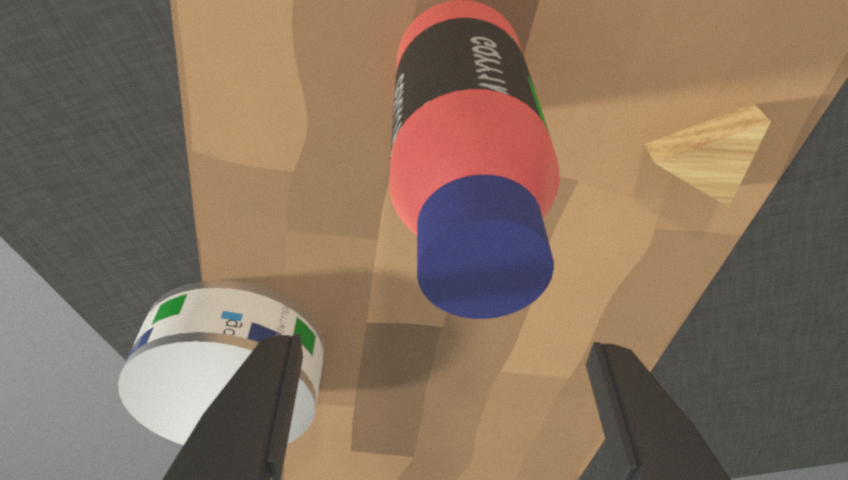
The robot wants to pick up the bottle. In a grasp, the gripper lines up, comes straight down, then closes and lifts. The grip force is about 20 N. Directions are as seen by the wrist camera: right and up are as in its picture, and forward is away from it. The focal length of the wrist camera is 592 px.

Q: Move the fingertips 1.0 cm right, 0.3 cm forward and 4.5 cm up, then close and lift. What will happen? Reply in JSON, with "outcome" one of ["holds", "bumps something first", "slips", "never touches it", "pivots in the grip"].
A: {"outcome": "never touches it"}

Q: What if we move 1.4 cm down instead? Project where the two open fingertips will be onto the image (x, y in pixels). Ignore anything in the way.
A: (302, 413) and (588, 419)

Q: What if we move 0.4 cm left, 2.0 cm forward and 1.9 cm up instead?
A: (303, 247) and (548, 254)
